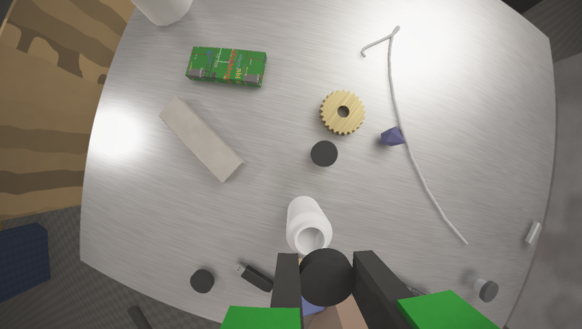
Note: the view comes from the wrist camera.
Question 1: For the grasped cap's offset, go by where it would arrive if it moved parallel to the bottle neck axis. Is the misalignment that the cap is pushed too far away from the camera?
Yes

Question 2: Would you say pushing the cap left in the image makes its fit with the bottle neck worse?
No
